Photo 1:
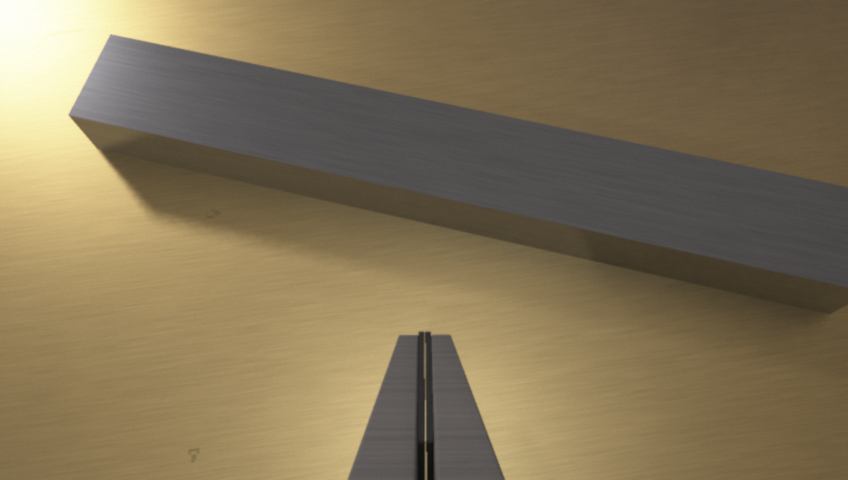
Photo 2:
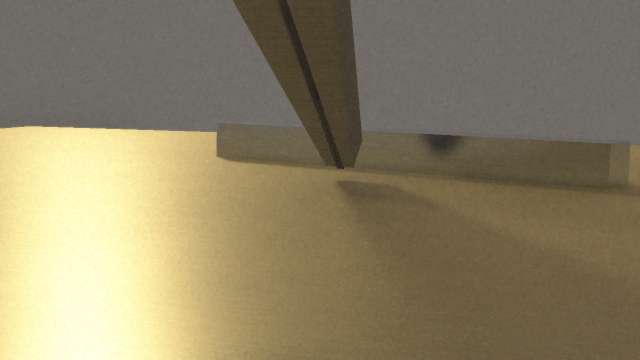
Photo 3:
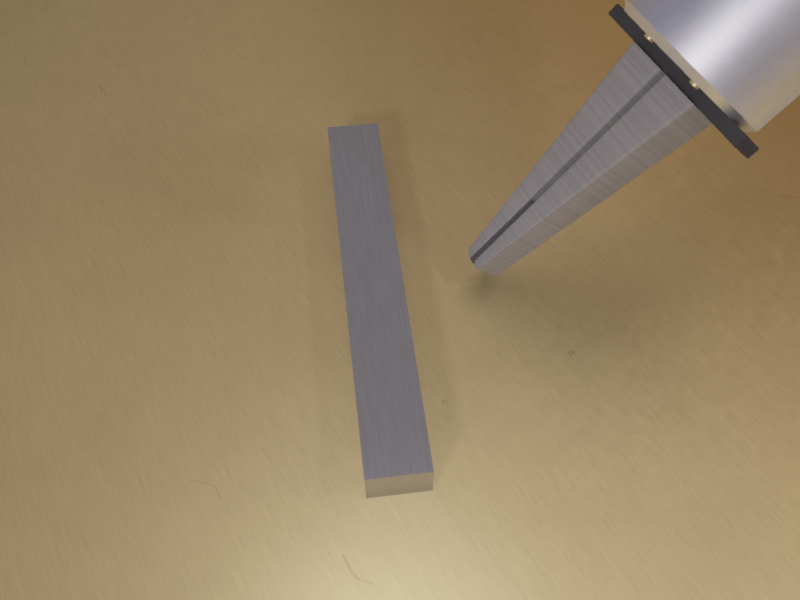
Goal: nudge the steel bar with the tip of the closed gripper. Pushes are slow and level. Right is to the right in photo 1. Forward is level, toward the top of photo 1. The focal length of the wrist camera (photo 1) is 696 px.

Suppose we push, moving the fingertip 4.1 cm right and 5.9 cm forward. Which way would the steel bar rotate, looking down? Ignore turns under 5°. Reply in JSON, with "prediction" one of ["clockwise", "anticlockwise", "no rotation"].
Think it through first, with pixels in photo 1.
The push goes from [424, 359] to [571, 152].
In photo 1, it goes mostly up.
The center of mass is at [457, 169].
The push's line passes right of the center of mass.
Pushing up, right of the center of mass, turns it counterclockwise.
Answer: {"prediction": "anticlockwise"}
